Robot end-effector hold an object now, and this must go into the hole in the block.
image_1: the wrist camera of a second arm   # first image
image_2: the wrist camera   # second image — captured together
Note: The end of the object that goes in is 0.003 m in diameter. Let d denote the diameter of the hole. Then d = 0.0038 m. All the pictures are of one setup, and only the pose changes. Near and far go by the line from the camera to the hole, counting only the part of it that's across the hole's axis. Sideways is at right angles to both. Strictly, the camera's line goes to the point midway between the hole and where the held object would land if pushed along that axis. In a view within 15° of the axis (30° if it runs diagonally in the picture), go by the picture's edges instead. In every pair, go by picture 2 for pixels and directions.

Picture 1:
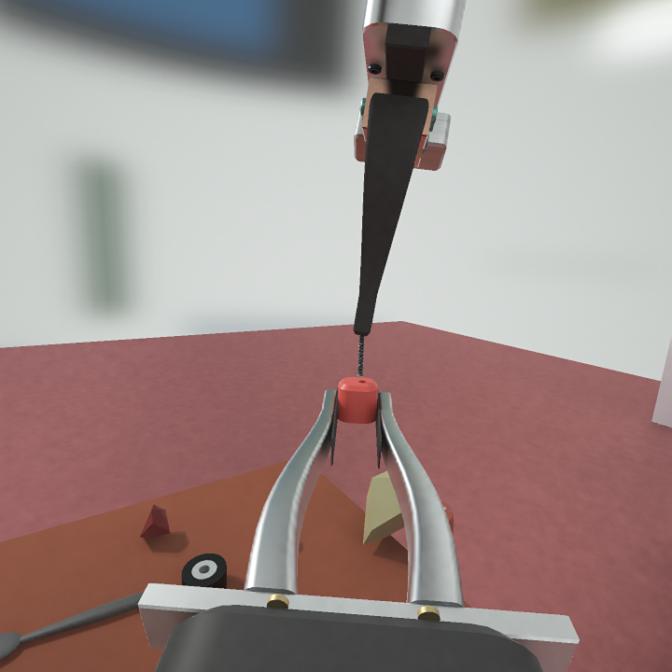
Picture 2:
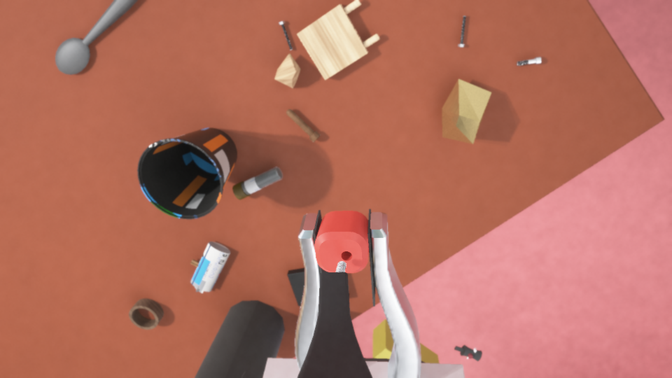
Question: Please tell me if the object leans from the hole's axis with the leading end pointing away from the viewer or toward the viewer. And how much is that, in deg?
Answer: 10.6 deg away

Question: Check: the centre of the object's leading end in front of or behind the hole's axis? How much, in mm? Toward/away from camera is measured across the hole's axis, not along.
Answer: 1.7 mm behind

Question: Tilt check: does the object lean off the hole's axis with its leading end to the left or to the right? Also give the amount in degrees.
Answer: 1.6 deg right
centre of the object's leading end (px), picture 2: [342, 264]

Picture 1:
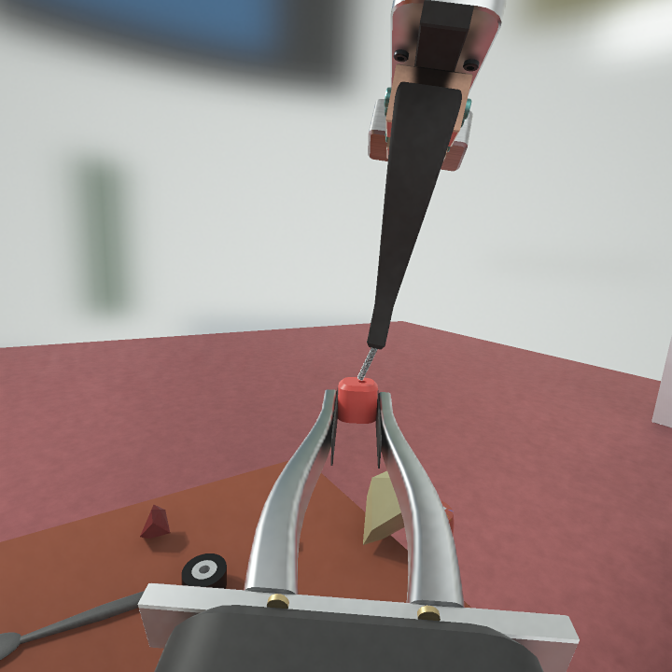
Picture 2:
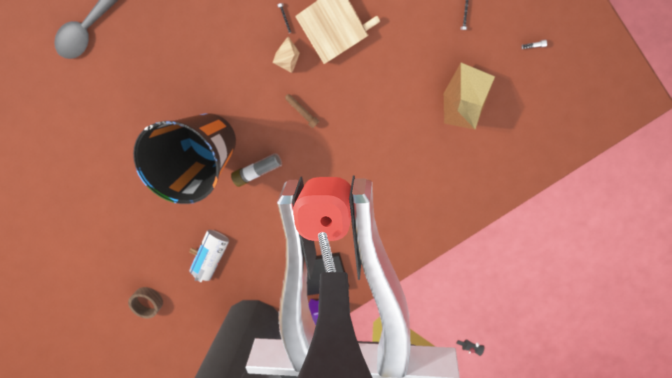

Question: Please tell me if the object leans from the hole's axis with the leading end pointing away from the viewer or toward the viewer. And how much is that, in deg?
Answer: 14.4 deg toward

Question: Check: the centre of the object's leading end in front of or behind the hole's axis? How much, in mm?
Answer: 3.5 mm behind

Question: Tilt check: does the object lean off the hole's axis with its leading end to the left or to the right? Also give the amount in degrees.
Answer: 24.5 deg left
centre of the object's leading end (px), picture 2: [322, 234]

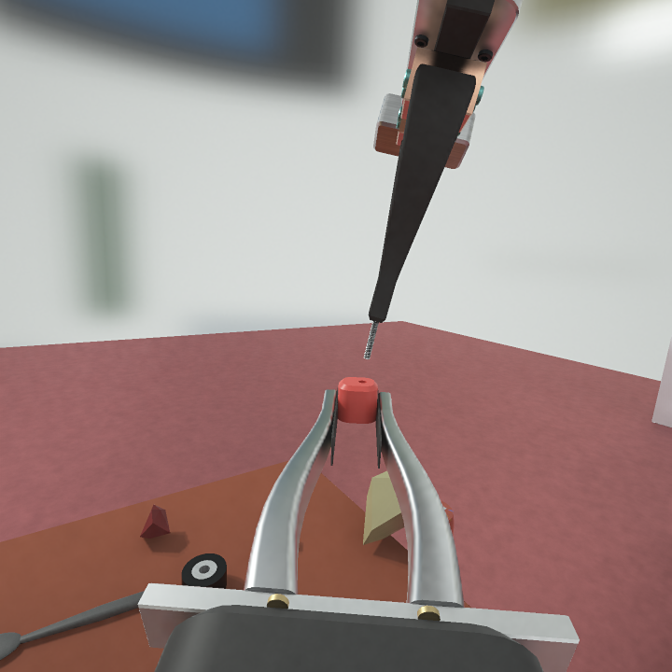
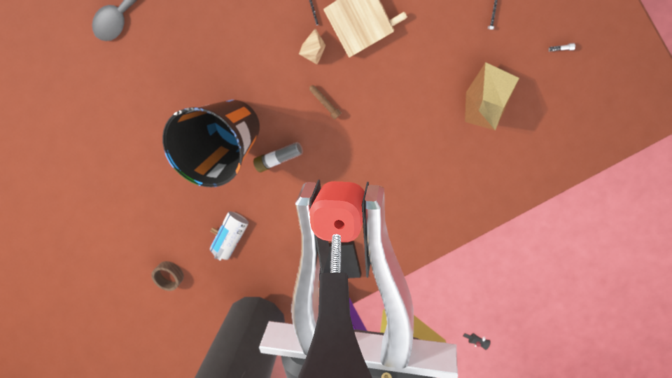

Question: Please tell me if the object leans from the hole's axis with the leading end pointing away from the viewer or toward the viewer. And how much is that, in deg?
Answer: 10.9 deg toward

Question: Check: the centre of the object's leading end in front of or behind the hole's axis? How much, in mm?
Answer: 2.4 mm in front

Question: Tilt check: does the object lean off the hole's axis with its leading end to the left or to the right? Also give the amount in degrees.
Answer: 14.0 deg left
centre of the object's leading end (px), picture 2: [336, 236]

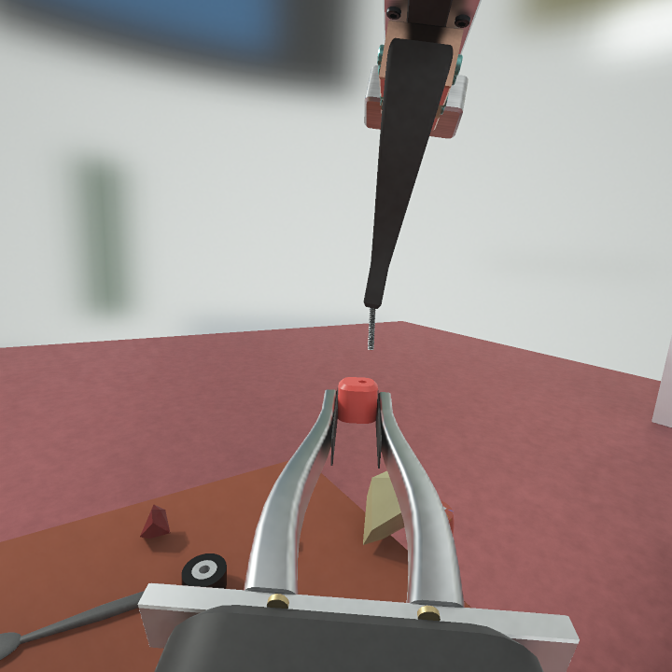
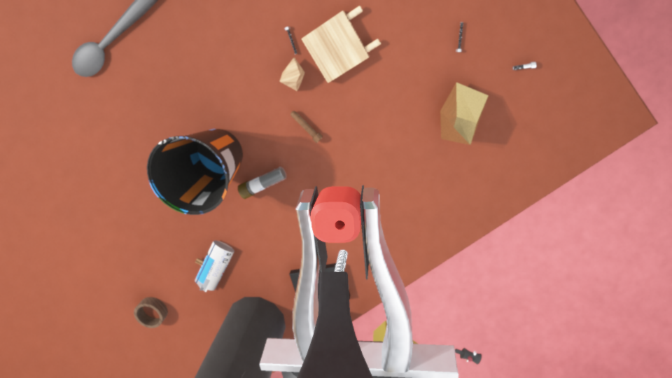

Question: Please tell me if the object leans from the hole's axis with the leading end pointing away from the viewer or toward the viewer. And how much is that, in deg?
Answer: 2.1 deg toward

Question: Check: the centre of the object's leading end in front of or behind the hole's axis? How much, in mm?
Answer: 1.3 mm behind
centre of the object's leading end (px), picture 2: [343, 253]

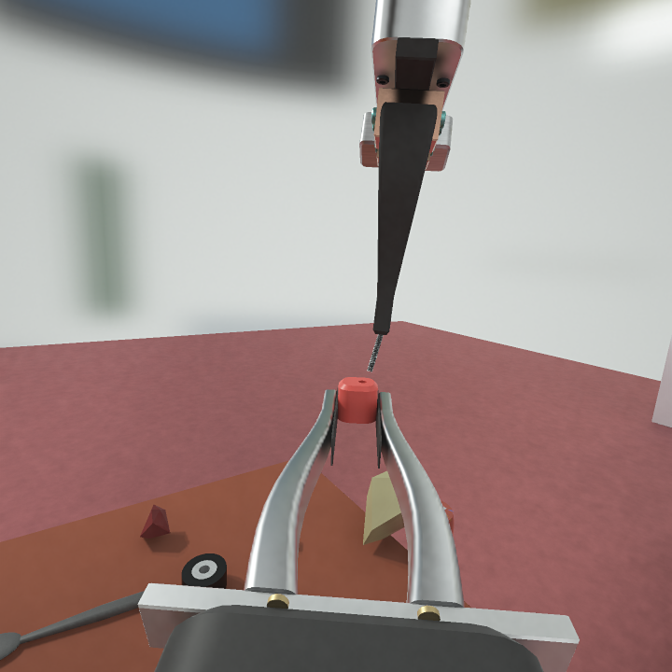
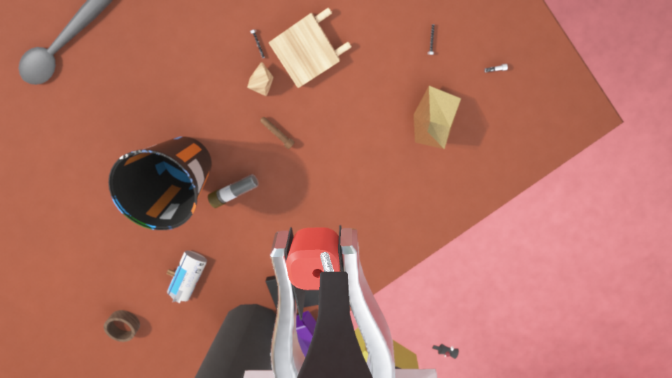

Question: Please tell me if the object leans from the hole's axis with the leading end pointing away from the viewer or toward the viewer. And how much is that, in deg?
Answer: 4.2 deg away

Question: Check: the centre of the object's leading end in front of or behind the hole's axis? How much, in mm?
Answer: 9.5 mm in front

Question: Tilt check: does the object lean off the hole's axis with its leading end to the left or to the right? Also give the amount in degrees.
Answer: 13.0 deg left
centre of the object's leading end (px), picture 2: [324, 255]

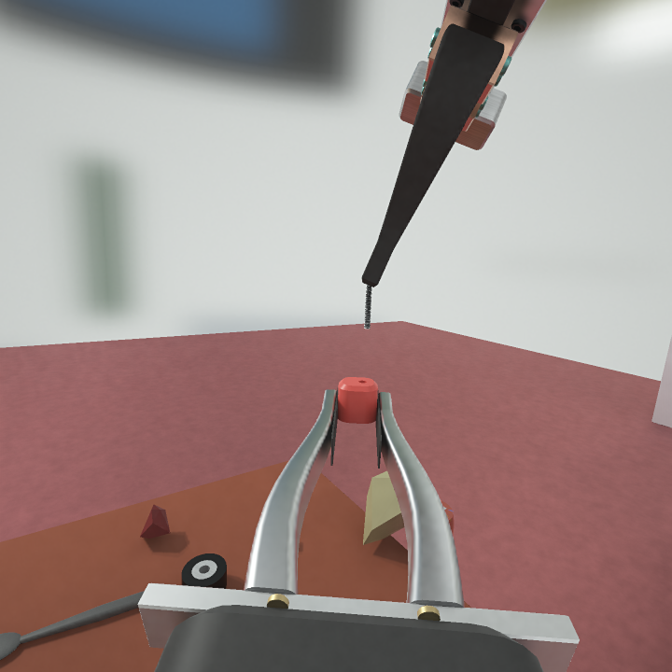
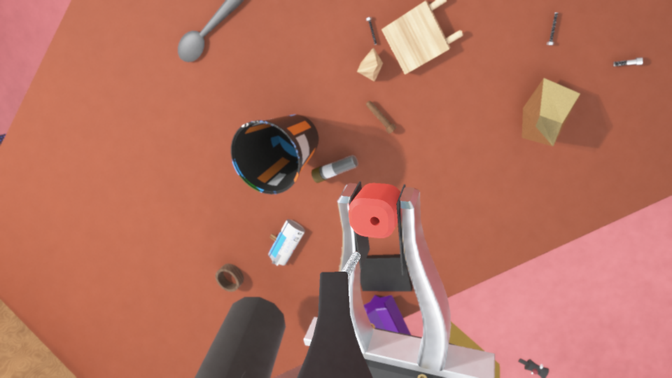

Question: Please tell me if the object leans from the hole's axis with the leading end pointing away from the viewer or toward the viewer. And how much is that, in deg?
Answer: 0.2 deg away

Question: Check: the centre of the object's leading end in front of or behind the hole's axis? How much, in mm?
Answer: 0.8 mm in front

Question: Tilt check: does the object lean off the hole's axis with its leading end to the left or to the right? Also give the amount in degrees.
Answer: 0.1 deg left
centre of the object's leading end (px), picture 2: [356, 255]
